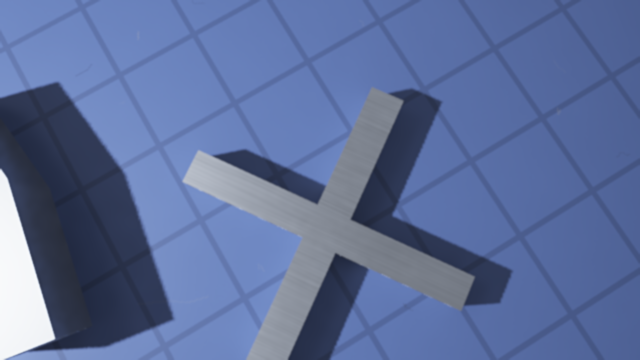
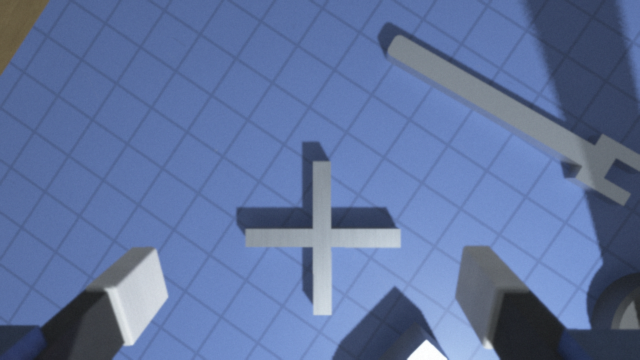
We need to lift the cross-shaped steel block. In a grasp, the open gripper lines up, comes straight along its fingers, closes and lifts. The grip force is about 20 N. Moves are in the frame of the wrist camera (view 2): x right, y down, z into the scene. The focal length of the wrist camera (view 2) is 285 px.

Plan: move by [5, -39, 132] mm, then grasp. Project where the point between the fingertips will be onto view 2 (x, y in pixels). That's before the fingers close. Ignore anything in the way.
[321, 169]

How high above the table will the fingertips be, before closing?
26 mm

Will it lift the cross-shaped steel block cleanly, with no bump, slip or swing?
No.
